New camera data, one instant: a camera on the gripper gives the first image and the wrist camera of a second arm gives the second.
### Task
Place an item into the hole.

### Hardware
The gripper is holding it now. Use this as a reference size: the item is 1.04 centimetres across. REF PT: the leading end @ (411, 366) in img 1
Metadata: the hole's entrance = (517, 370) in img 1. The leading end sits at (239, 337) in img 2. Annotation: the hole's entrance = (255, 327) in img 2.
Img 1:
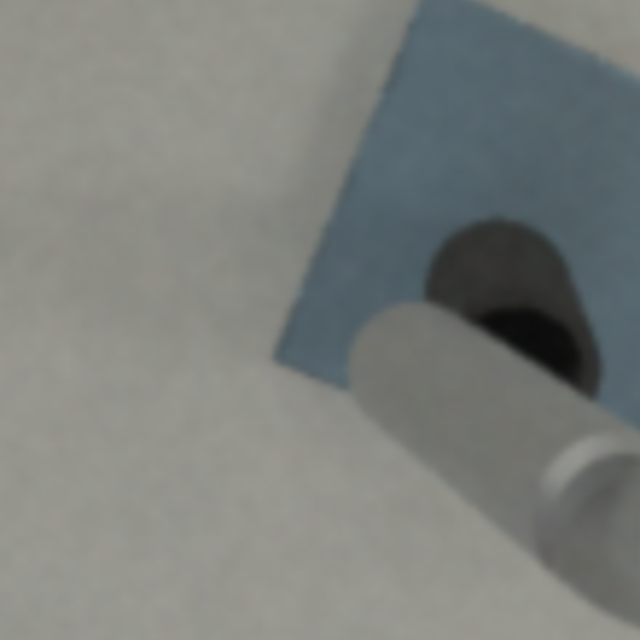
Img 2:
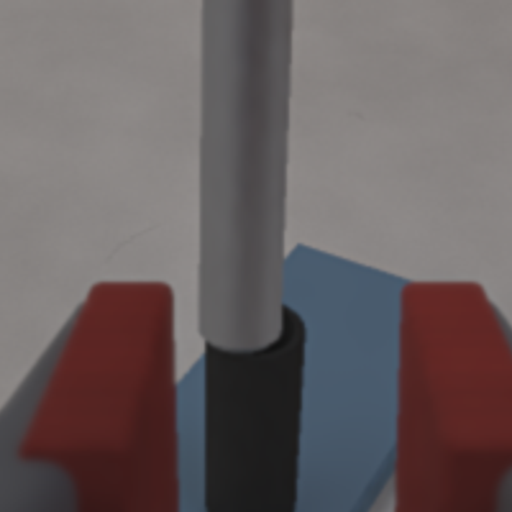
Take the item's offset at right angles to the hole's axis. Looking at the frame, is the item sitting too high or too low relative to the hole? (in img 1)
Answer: Too high

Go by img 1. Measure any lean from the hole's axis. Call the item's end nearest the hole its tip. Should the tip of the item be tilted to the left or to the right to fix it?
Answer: The tip should be tilted to the right.

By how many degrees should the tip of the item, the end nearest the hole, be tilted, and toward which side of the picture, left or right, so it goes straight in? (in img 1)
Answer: 15° to the right

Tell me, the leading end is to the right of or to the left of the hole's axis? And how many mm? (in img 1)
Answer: left, 8 mm

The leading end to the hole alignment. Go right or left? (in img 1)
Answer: right

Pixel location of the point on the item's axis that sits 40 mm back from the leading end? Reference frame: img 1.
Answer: (578, 490)

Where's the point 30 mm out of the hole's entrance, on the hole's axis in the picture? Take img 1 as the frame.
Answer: (538, 464)

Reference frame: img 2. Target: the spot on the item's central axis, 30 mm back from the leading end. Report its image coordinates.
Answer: (245, 105)

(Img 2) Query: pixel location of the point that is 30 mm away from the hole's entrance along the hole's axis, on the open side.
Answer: (260, 133)

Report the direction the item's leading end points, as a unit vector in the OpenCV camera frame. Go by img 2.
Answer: [-0.04, 0.90, 0.44]

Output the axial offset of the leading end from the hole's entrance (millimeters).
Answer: 5 mm

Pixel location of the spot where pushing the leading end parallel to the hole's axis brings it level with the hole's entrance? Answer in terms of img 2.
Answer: (239, 368)

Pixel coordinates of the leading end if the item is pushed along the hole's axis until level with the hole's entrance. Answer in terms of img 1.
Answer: (410, 352)

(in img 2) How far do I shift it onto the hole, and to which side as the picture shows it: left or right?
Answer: 2 mm to the right

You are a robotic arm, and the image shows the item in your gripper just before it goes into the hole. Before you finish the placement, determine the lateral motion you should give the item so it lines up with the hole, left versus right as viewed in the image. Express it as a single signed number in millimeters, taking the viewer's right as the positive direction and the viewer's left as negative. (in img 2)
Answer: +2 mm

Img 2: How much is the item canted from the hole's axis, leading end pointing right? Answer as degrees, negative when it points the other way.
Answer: 0

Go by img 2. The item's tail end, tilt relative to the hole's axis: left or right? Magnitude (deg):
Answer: 0 degrees
